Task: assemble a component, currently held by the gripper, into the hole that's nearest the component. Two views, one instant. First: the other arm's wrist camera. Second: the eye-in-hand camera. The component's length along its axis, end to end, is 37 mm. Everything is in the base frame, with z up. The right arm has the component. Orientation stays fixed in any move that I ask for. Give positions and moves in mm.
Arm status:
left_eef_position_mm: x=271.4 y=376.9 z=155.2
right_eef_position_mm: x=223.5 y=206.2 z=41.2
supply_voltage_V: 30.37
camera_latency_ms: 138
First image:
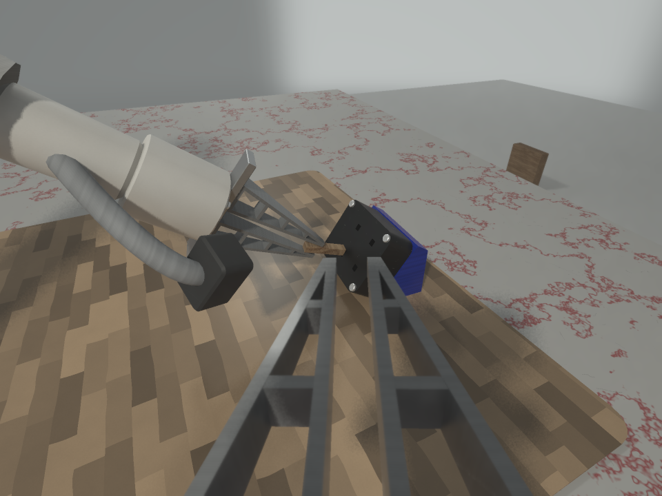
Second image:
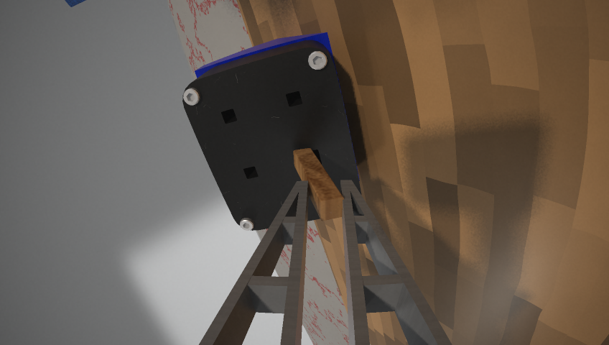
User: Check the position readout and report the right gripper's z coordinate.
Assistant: 41.2 mm
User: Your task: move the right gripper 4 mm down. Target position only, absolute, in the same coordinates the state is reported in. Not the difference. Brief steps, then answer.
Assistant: Now at x=223.5 y=206.2 z=41.2
Move by x=0.0 y=0.0 z=-4.0
x: 223.5 + 0.0 = 223.5
y: 206.2 + 0.0 = 206.2
z: 41.2 - 4.0 = 37.2
Answer: x=223.5 y=206.2 z=37.2
